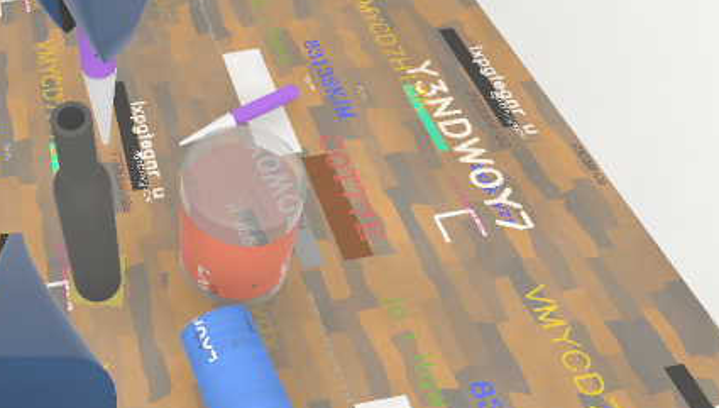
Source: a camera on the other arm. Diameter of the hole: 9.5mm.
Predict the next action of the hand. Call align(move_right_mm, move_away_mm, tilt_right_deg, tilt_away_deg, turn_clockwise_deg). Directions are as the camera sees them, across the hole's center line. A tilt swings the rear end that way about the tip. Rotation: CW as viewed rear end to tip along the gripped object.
align(-9.2, 32.8, -1, -2, 0)
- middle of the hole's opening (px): x=71, y=118
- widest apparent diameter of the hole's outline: 28 px
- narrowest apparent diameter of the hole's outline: 24 px
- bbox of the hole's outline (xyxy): [56, 106, 85, 130]
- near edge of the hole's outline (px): x=72, y=130
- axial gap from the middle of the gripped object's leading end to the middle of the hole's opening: 35.2 mm
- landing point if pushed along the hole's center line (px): x=112, y=203
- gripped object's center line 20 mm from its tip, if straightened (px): x=101, y=100
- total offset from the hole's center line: 34.0 mm
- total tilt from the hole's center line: 2°
